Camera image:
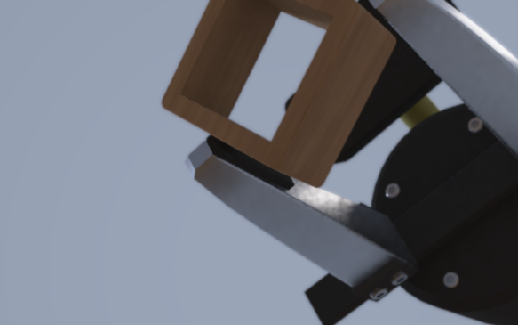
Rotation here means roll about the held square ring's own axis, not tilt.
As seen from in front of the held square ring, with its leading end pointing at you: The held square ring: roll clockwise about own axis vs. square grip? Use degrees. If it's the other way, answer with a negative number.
-26
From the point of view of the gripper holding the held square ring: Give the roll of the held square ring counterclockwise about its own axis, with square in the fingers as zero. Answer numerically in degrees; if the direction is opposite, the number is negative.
-26
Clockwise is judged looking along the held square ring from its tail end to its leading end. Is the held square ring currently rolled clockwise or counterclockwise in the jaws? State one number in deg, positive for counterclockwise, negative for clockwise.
-26
